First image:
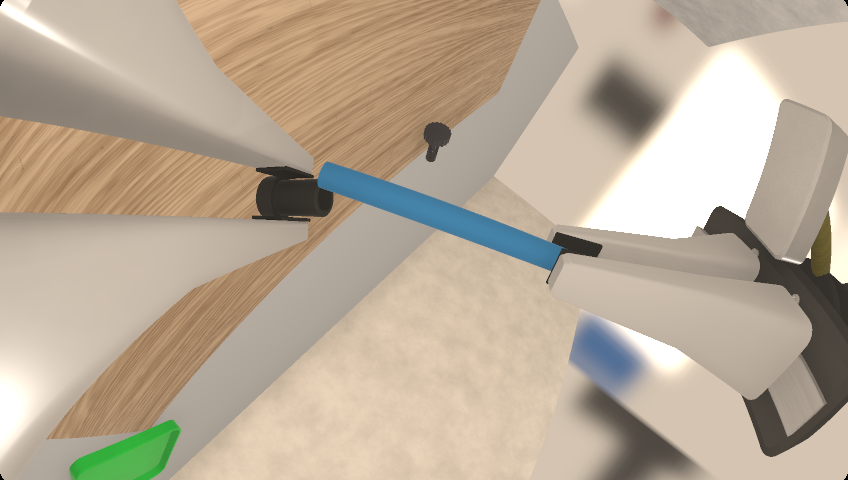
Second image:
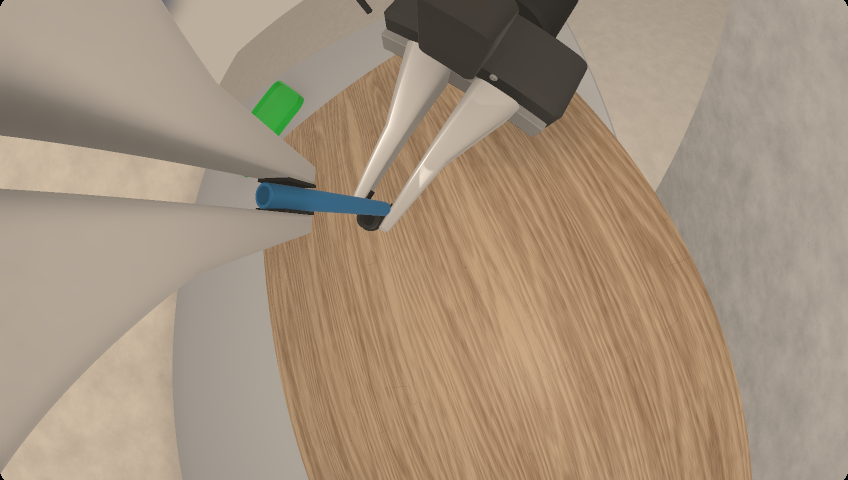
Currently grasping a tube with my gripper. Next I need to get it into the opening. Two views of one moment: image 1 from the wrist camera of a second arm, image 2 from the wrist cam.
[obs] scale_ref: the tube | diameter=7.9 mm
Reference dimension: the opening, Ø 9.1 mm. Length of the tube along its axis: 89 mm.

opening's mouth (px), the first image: (325, 198)
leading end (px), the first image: (324, 174)
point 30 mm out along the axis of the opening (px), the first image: (416, 200)
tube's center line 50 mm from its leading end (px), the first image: (489, 233)
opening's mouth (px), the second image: (367, 218)
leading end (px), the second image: (383, 208)
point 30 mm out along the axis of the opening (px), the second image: (358, 216)
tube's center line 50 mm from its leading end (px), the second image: (333, 202)
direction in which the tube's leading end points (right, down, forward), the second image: [0.29, -0.04, 0.96]
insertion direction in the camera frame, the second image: [-0.05, -0.04, 1.00]
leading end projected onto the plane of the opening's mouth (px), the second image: (384, 209)
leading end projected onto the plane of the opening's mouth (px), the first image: (311, 175)

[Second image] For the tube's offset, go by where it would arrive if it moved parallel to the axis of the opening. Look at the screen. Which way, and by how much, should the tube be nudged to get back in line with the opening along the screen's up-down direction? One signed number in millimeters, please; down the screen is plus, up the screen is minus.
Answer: +4.9 mm

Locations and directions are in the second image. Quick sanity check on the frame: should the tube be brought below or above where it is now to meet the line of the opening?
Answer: Below

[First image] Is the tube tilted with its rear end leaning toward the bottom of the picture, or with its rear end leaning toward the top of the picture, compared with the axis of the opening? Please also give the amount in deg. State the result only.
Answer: down, 17.7°

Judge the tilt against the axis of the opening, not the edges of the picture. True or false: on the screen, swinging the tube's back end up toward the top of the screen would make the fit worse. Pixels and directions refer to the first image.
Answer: False
